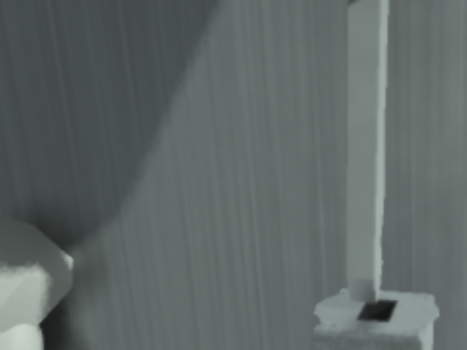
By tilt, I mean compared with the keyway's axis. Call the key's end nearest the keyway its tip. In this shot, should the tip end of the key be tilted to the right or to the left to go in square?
It should be tilted to the right.
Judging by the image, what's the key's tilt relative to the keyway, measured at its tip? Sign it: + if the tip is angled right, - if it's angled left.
-1.6°
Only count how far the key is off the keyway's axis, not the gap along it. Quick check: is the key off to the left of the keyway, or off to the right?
It's off to the left.
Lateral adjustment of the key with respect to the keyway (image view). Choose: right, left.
Right
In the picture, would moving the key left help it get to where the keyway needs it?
No
